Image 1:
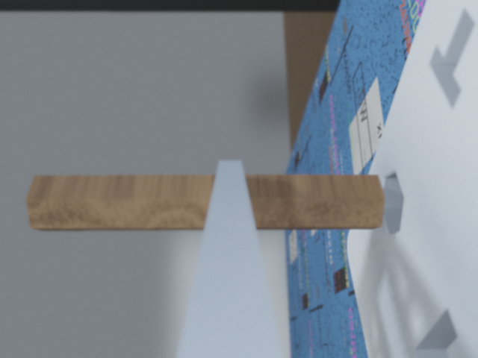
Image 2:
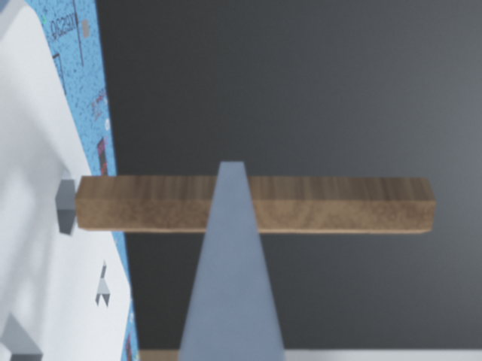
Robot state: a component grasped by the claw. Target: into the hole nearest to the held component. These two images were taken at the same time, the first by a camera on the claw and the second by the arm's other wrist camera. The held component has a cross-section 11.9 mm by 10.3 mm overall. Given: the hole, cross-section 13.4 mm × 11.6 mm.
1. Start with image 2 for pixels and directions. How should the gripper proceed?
It's lined up and straight, so push it straight in.
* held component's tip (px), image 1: x=375, y=202
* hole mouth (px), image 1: x=390, y=203
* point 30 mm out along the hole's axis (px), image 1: x=241, y=204
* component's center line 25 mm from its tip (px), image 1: x=250, y=203
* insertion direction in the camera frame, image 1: [1.00, 0.00, 0.02]
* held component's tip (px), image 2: x=84, y=203
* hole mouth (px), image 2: x=68, y=204
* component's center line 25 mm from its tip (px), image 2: x=211, y=204
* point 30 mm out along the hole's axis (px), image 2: x=221, y=205
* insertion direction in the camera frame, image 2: [-1.00, 0.00, -0.01]
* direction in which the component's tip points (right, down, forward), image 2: [-1.00, -0.01, -0.01]
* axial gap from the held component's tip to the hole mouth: 3.1 mm
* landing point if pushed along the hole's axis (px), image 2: x=68, y=203
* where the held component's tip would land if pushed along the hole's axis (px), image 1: x=390, y=202
